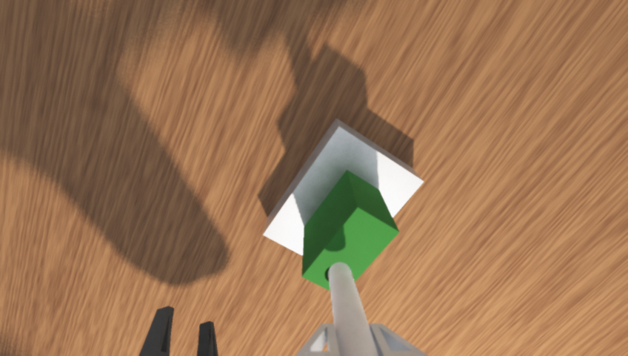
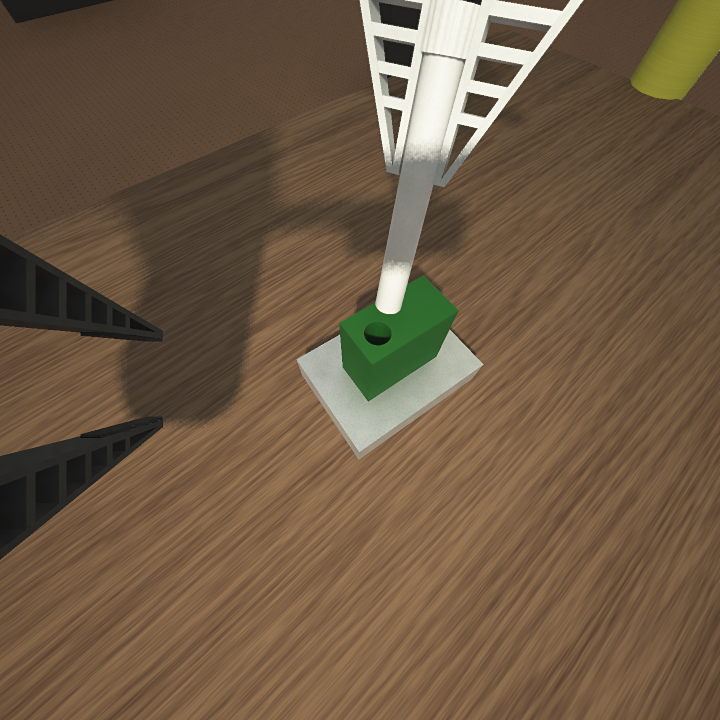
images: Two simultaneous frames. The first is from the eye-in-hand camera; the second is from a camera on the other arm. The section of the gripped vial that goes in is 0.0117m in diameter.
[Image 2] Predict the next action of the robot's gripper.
Swing the gripped vial's rear end 4.0 degrees left and 20.2 degrees towards the camera, pivoting on its tip. Shift the gripped vial 2.9 mm left and 8.7 mm towards the camera. Then push it straight in.

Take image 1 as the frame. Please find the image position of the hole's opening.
[336, 274]

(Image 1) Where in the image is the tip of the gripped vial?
[339, 272]

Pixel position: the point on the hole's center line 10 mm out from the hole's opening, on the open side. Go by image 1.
[337, 288]

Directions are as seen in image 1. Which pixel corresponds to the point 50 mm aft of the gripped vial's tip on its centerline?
[351, 328]

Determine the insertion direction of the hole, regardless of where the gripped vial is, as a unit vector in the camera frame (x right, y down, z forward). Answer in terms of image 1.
[-0.01, -0.39, 0.92]

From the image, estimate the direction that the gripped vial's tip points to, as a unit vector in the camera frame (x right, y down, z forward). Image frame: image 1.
[0.00, -0.04, 1.00]

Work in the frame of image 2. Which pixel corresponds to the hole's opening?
[377, 333]

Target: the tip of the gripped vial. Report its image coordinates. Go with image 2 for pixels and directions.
[387, 307]

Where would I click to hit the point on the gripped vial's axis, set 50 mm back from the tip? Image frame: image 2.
[415, 185]

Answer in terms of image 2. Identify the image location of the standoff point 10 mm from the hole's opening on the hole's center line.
[379, 321]

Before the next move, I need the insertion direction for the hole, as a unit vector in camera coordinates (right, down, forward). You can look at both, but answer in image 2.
[-0.01, 0.45, 0.89]

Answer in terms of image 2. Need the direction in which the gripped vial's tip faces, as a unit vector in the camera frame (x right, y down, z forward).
[-0.13, 0.72, 0.68]

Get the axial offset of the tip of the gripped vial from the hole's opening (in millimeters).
9.1 mm

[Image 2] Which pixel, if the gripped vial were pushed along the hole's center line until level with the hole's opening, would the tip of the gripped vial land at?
[386, 318]

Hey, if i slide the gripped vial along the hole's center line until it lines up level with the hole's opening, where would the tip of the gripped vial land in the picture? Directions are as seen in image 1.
[338, 261]

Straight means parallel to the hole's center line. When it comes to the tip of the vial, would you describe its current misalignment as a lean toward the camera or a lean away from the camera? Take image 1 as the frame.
Away

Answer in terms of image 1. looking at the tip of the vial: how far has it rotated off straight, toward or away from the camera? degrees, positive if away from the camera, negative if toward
+20.5°
